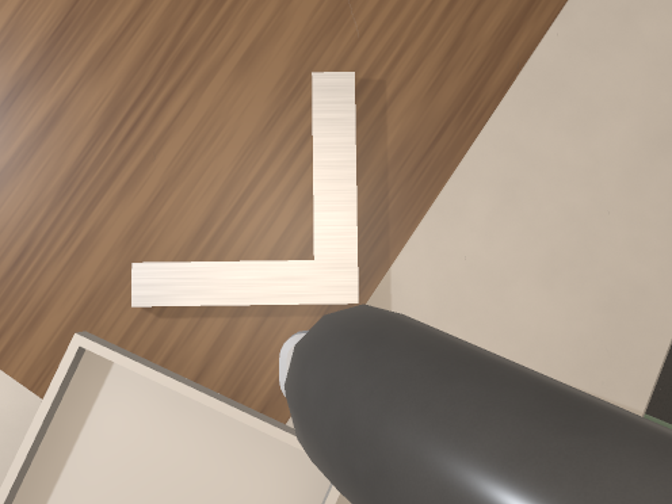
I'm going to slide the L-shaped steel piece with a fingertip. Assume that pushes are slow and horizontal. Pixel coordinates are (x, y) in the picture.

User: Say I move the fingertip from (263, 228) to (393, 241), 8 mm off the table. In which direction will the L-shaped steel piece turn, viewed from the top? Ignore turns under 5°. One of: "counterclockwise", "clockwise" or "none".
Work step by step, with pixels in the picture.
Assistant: In the picture, it goes mostly right.
The center of mass is at (287, 229).
The push's line passes through the center of mass.
Pushing right, through the center of mass, slides it with almost no turn.
Answer: none
